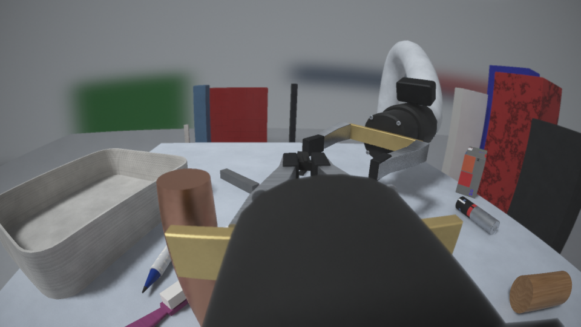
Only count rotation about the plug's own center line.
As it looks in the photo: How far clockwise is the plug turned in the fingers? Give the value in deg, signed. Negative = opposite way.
6

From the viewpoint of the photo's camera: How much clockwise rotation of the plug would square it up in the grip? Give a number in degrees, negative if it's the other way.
-6

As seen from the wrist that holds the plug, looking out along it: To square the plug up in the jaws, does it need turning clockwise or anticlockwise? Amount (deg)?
anticlockwise, 6°
